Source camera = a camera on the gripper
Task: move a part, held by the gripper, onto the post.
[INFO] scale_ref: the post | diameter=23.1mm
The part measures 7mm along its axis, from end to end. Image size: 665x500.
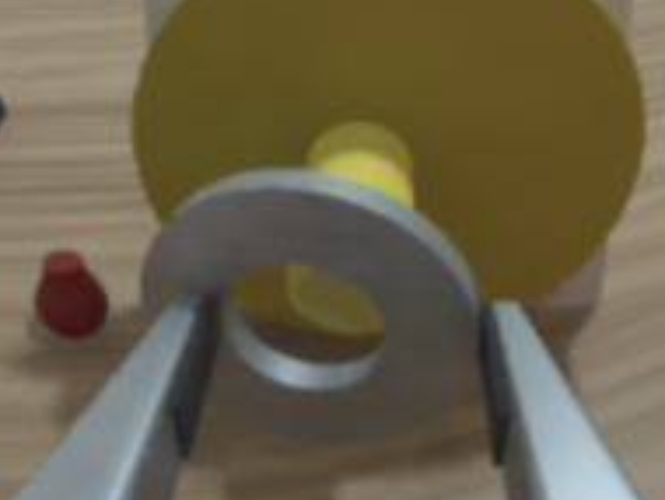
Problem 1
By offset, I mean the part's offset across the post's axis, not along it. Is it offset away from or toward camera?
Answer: Toward
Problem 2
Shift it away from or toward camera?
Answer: Away
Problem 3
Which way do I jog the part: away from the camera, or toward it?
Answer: away
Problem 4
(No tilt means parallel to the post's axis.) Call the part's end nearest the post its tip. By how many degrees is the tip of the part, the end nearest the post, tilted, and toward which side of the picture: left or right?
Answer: 9° to the right
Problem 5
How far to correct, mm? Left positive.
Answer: -6.7 mm
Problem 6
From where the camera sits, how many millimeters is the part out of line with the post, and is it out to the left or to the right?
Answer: 6.7 mm, to the left
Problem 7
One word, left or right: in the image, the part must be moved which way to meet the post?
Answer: right
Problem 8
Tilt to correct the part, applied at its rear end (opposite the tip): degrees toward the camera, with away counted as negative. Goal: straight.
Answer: -3°
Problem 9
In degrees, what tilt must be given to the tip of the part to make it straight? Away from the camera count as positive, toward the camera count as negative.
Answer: -3°
